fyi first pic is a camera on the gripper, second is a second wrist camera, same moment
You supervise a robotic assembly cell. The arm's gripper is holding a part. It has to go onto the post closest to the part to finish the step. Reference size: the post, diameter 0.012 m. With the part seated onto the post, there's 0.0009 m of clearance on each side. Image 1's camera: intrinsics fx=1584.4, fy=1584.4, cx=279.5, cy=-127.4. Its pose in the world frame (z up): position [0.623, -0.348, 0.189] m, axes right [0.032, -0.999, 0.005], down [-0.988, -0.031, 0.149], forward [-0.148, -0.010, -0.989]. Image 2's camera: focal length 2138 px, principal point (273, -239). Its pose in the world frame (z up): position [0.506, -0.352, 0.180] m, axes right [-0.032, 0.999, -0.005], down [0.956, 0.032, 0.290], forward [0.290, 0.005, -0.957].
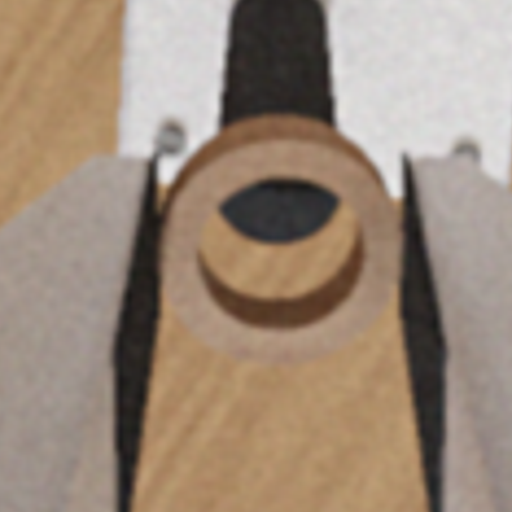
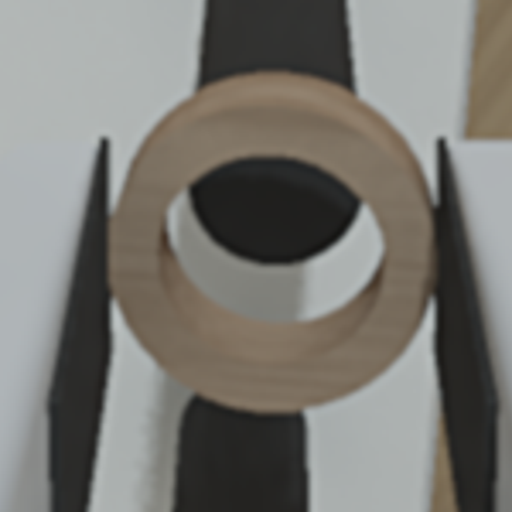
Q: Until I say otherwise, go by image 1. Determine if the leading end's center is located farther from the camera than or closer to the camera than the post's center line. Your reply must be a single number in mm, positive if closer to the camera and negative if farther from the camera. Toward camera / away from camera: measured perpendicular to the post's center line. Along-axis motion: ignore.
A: -0.6

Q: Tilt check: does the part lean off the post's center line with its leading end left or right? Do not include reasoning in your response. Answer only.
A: left

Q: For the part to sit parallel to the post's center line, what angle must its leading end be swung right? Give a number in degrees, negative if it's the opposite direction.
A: 4
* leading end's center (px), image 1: (277, 224)
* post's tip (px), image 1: (277, 184)
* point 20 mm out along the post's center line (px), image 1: (276, 290)
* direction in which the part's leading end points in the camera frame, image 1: [-0.07, -0.23, 0.97]
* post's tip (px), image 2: (276, 184)
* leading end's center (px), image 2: (277, 222)
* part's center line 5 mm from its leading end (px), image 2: (271, 256)
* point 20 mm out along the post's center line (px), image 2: (277, 327)
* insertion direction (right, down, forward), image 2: [0.00, -0.22, 0.98]
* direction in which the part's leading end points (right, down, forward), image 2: [0.07, -0.21, 0.97]
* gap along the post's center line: 7.1 mm
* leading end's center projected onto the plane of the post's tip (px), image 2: (276, 176)
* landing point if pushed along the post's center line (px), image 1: (277, 190)

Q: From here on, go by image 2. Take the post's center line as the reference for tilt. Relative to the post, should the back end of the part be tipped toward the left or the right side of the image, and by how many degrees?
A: Toward the right side, 4 degrees

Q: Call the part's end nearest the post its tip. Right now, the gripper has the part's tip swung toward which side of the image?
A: Right
